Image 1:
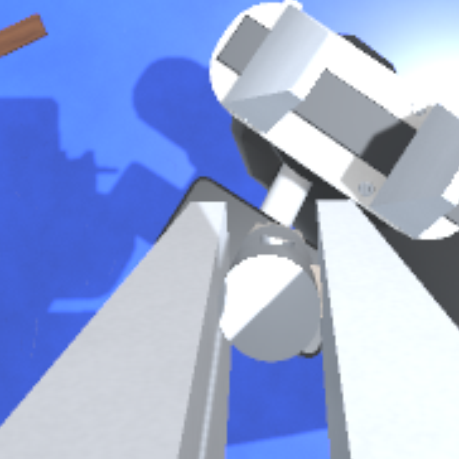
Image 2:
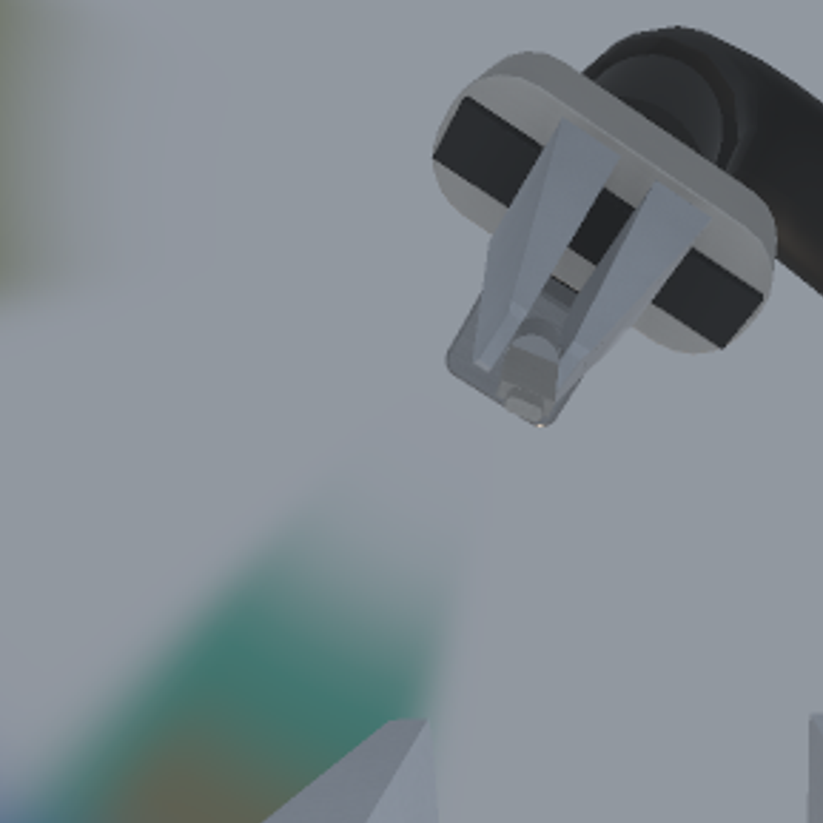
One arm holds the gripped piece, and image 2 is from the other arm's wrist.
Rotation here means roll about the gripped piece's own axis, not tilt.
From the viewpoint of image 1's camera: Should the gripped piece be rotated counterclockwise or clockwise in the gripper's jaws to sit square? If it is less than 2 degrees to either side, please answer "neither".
Counterclockwise
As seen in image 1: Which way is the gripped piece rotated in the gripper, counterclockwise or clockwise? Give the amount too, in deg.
10 degrees clockwise
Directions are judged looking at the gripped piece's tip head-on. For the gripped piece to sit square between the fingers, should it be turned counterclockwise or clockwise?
Clockwise
